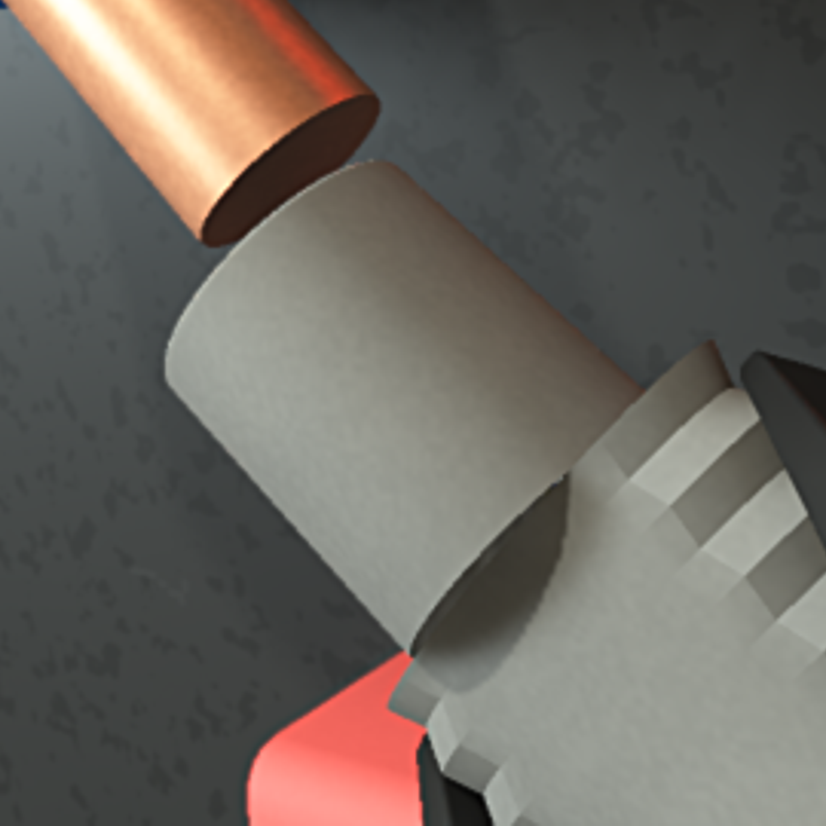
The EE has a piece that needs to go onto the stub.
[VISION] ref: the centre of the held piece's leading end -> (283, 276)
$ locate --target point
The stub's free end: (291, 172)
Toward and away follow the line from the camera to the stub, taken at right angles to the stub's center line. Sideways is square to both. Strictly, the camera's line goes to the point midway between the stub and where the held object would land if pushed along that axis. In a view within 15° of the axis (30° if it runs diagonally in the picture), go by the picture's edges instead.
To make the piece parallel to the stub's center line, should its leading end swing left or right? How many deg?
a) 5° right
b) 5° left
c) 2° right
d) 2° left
a

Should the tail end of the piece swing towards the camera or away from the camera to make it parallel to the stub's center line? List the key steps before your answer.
If it were straight, the piece would be seen about 77° from end-on
It's seen about 72° from end-on
Its tail end leans 77 - 72 = 5° towards the camera, so its leading end points away from the camera
Final answer: Away

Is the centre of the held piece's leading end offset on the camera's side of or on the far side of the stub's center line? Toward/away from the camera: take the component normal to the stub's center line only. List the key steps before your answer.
Leading end at (283, 276), stub at (291, 172)
Gap along the axis ≈ 6.3 mm
Pushed straight on, it lands at (225, 207)
Its miss has a component of 14.9 px towards the camera
Scale that way ≈ 3.95 px/mm
Offset = 14.9 / 3.95 = 3.8 mm
Final answer: Camera's side

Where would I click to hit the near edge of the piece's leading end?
(243, 236)

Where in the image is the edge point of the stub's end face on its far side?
(309, 196)

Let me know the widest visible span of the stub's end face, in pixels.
228

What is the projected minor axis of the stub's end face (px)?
63

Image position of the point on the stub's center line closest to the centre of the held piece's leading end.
(349, 239)

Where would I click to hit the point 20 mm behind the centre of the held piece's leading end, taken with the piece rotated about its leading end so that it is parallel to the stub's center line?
(492, 525)
